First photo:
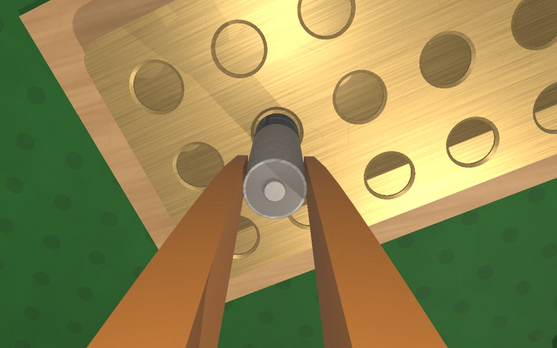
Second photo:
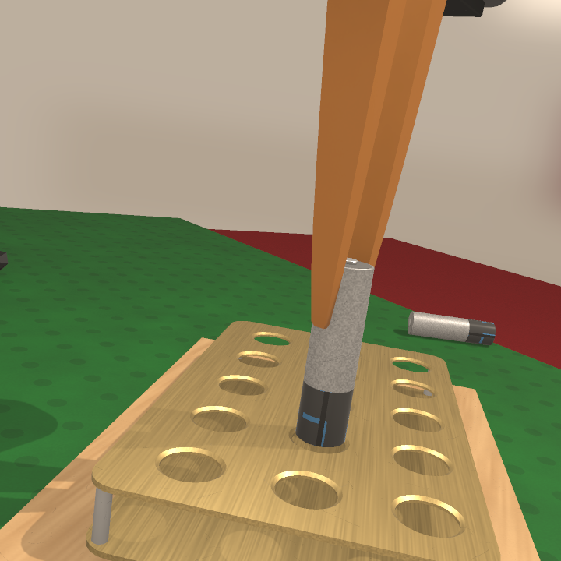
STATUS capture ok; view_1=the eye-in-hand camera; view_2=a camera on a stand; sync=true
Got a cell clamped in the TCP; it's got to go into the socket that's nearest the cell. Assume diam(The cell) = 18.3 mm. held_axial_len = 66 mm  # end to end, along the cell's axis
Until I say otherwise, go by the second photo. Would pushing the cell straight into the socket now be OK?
Yes. It's lined up and straight, so guide it straight in.
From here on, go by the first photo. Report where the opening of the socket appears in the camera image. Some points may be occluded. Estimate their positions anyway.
[277, 133]
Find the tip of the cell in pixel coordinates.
[276, 134]
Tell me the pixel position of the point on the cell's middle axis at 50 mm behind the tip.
[275, 172]
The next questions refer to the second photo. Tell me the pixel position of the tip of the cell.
[320, 436]
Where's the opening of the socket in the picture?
[319, 438]
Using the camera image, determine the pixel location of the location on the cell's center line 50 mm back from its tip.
[341, 304]
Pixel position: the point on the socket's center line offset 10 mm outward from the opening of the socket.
[323, 413]
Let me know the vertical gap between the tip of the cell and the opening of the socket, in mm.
1.1 mm
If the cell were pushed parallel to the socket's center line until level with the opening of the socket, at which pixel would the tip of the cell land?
[319, 439]
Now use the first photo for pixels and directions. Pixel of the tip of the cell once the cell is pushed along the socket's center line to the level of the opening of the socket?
[277, 133]
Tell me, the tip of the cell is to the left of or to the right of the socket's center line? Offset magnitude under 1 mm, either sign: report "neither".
neither
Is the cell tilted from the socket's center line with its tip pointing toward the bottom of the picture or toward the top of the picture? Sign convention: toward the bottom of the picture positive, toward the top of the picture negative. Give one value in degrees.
0
